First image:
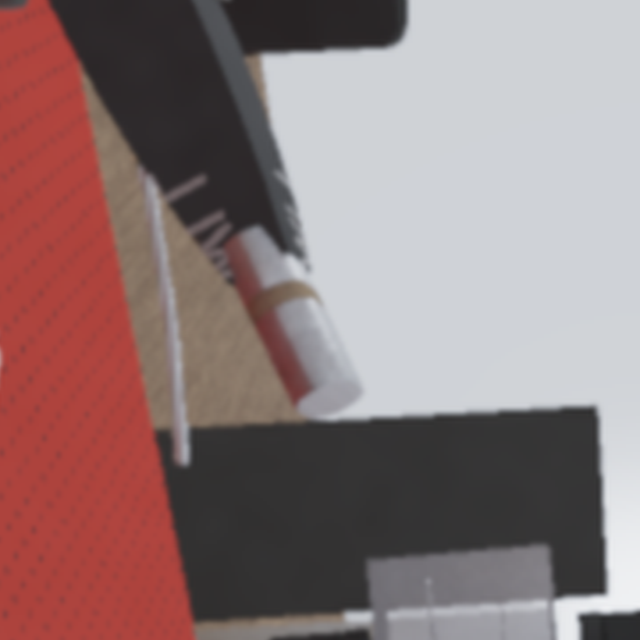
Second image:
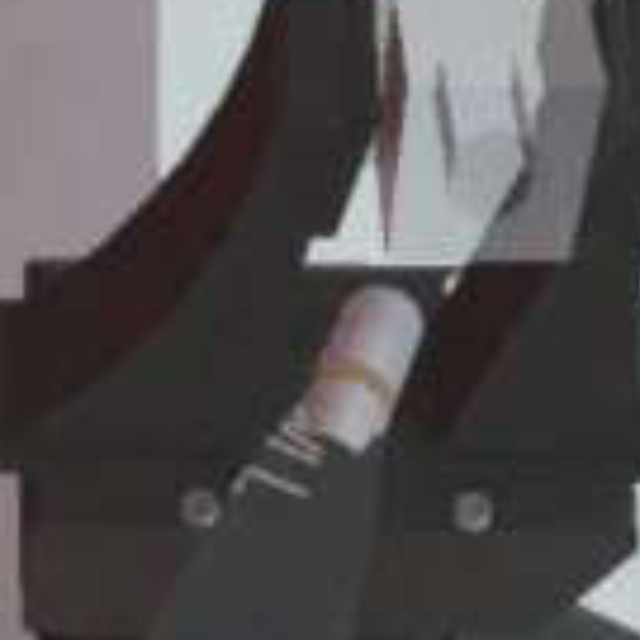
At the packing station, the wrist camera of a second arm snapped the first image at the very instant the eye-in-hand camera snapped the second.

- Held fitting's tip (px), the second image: (379, 327)
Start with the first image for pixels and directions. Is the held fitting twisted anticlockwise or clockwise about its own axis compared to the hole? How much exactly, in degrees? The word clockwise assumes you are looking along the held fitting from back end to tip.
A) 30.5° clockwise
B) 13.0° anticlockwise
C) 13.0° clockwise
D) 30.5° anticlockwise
C
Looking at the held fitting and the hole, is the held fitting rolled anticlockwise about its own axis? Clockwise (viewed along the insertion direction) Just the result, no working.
No
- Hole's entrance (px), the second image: (491, 176)
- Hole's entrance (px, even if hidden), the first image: (462, 574)
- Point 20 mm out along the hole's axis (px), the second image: (523, 350)
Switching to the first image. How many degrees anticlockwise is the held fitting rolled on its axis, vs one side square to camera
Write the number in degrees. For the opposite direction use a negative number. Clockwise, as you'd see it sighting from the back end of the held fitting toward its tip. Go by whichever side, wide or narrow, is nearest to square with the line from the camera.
-11.7
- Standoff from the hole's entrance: 17.2 mm
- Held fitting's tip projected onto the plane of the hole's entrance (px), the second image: (362, 180)
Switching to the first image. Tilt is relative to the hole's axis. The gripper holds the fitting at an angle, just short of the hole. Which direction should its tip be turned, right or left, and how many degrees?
Left, 20.3 degrees
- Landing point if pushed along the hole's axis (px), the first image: (346, 583)
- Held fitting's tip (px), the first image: (330, 400)
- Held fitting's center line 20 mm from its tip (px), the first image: (237, 209)
